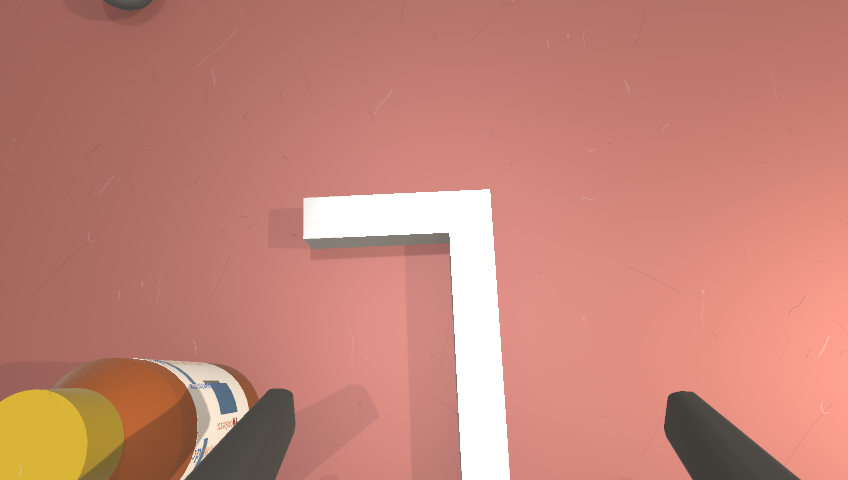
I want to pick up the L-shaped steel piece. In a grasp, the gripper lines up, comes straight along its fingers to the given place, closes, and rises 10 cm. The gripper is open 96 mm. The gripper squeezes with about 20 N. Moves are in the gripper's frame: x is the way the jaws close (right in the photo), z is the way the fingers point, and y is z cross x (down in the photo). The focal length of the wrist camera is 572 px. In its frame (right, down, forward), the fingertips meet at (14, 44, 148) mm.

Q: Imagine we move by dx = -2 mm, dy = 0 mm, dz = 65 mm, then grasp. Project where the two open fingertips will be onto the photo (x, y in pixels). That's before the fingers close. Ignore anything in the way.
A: (330, 309) and (592, 310)

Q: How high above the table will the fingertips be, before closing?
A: 32 mm

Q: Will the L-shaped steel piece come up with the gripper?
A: No.
